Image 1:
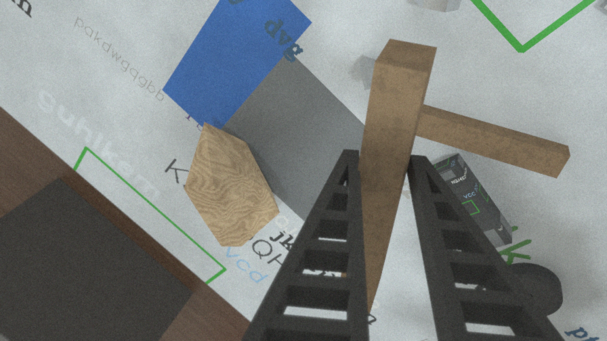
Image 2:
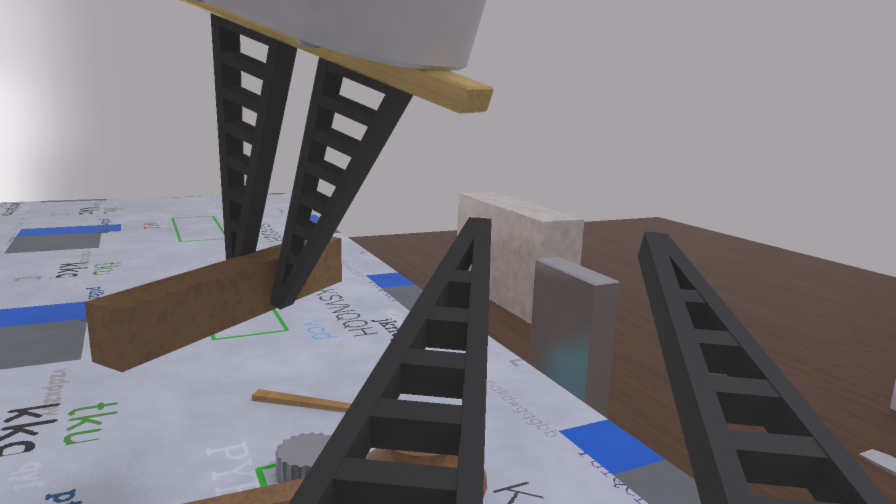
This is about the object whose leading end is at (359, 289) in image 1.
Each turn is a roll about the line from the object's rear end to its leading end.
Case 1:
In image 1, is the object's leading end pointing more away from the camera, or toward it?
away
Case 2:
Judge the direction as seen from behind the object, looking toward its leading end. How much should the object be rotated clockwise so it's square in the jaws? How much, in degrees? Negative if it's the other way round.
-17
